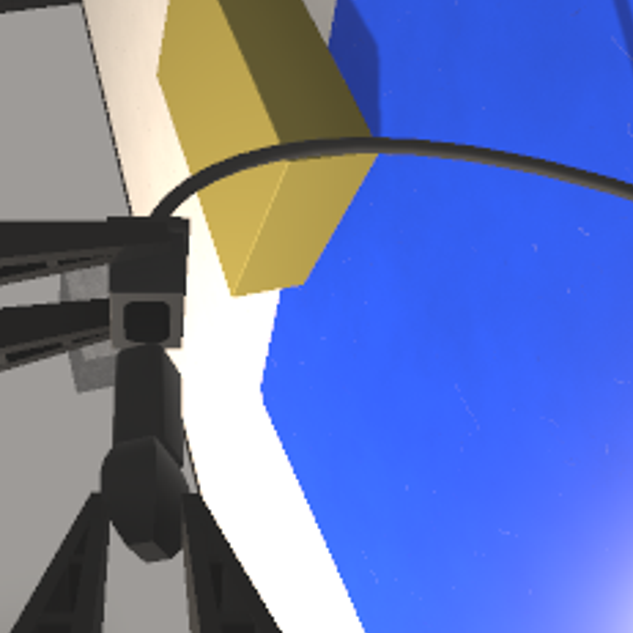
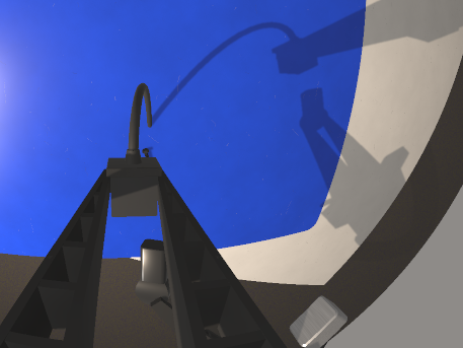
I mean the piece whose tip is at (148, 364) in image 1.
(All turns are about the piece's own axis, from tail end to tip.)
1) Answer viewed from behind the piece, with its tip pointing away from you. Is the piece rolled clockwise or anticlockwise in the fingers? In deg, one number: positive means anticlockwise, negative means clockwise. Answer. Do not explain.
+23.3
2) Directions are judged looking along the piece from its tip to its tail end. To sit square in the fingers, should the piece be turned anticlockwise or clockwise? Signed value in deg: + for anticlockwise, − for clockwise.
+23.3
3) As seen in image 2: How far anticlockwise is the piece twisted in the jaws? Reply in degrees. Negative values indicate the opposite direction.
-23.3
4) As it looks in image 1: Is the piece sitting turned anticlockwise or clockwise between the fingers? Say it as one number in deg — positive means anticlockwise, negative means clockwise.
+23.3
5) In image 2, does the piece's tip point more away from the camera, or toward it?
Toward
